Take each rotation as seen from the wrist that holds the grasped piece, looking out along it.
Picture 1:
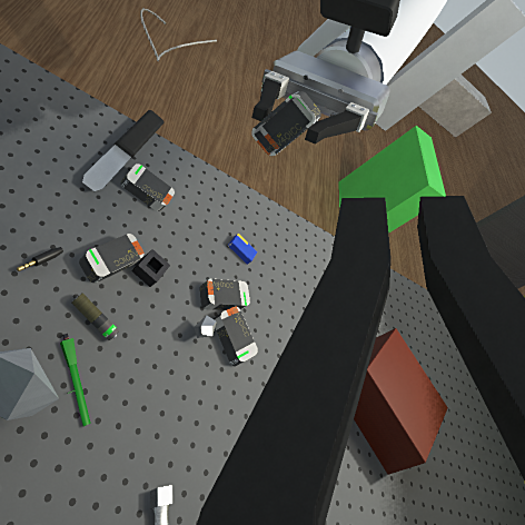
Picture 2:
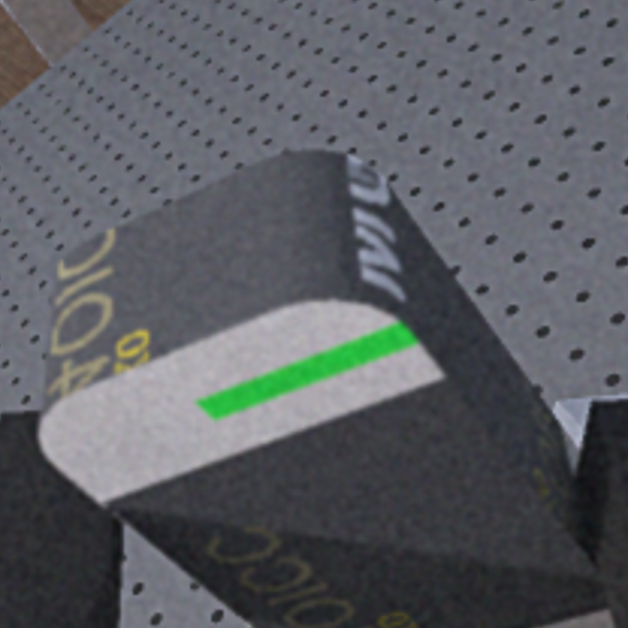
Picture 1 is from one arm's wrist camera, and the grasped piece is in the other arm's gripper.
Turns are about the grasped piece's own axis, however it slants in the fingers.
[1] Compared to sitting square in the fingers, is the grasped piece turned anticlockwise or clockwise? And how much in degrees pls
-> Anticlockwise, 30.3°
